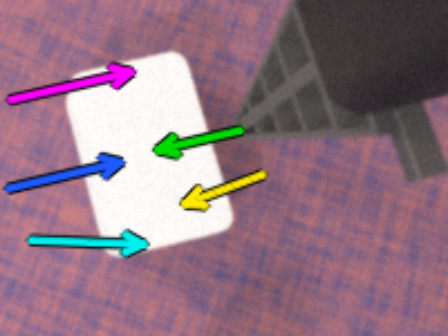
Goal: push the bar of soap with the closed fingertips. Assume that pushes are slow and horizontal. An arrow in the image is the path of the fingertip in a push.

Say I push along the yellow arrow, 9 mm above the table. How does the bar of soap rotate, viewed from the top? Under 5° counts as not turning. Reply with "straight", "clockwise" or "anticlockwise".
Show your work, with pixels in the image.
The push goes from (262, 174) to (185, 203).
In the image, it goes mostly left.
The center of mass is at (144, 155).
The push's line passes below the center of mass.
Pushing left, below the center of mass, turns it clockwise.
Answer: clockwise
